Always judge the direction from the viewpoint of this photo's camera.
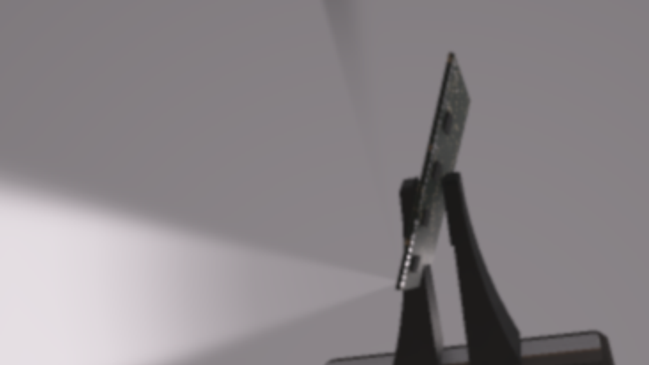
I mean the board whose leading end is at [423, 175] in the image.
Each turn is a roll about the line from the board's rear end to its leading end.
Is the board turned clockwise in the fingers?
yes

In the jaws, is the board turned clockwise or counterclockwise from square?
clockwise
